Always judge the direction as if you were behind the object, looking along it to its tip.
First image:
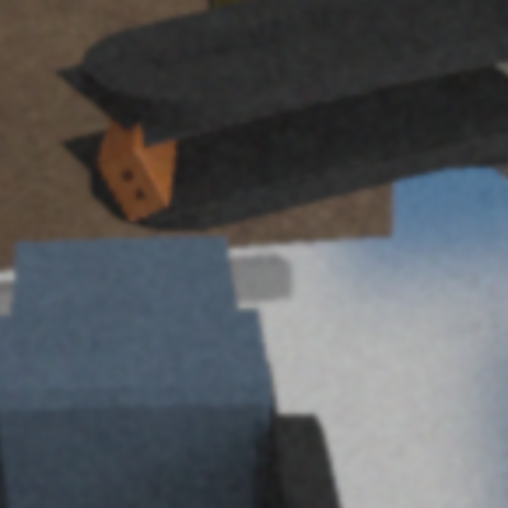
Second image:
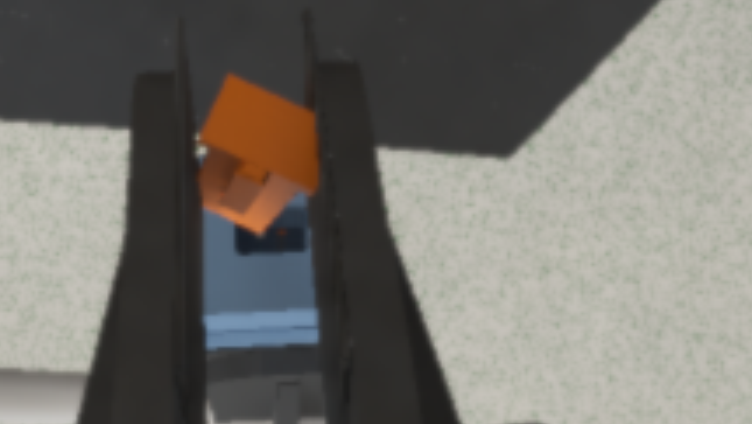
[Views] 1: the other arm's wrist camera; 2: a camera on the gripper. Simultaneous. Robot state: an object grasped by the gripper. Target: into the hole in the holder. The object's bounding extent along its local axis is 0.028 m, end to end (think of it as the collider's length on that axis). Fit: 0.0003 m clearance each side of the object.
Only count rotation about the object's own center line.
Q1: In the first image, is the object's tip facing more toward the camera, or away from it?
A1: Toward

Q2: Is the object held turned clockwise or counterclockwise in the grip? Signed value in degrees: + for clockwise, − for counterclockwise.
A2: 27

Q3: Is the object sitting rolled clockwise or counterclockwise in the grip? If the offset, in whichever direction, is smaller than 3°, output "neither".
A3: Clockwise
